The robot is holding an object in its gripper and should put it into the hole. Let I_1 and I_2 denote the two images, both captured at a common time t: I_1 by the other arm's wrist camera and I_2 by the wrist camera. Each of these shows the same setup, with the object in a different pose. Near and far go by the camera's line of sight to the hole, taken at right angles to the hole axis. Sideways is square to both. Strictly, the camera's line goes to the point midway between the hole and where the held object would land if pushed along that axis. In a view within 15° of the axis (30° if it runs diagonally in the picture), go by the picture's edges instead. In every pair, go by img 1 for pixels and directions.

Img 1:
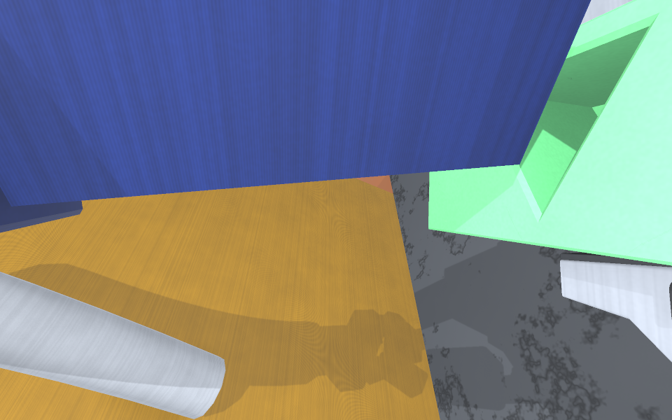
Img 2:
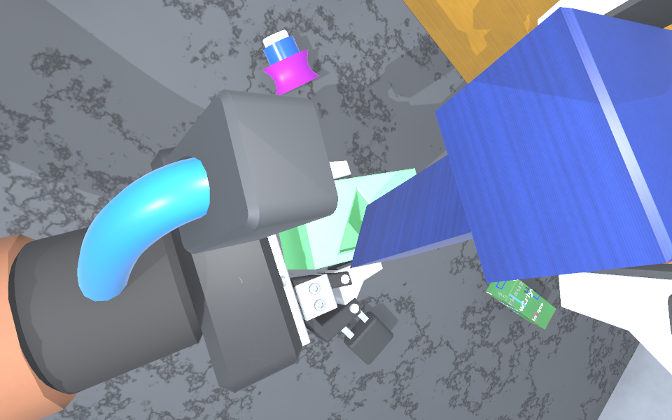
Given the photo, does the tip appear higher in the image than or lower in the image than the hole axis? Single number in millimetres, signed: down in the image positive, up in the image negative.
-8.2

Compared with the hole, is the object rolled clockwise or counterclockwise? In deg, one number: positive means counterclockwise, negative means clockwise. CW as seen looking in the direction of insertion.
-2.8
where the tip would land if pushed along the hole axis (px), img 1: (547, 68)

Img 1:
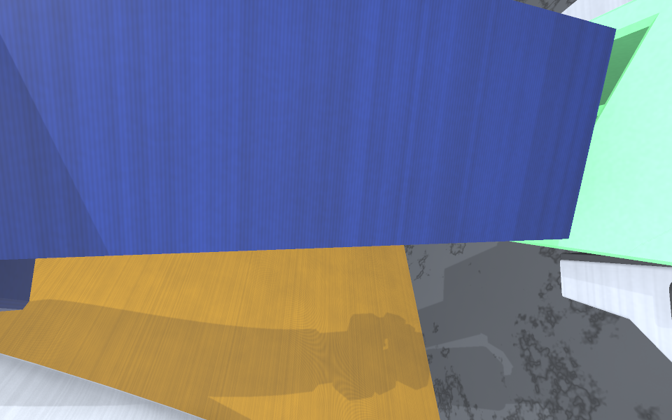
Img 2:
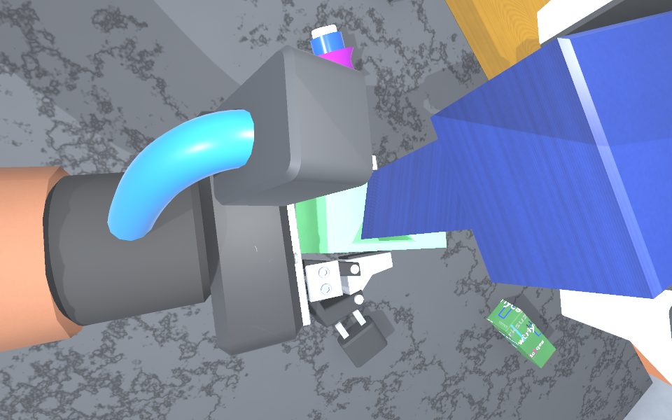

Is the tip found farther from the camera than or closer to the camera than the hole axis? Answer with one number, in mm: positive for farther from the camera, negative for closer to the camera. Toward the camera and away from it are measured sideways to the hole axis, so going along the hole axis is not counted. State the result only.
-4.8

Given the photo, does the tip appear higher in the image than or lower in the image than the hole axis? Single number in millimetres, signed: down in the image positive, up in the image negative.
4.2

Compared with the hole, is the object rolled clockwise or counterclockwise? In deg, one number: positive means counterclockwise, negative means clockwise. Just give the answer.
19.4
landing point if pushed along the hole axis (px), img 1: (557, 140)

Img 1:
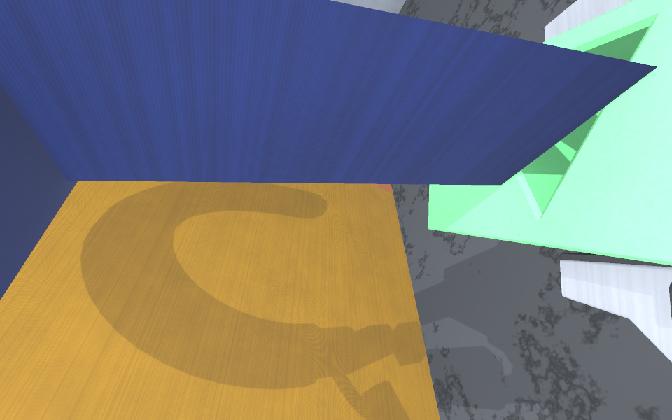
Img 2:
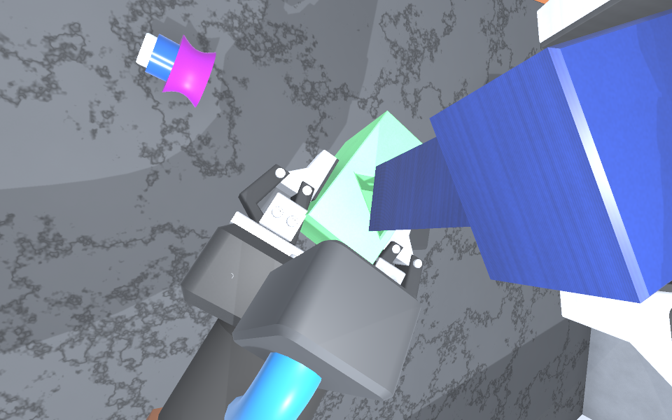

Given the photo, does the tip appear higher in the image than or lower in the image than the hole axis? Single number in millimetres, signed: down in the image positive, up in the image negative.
-2.5

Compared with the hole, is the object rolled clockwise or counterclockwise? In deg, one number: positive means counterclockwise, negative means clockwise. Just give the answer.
-30.2
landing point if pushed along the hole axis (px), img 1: (542, 101)
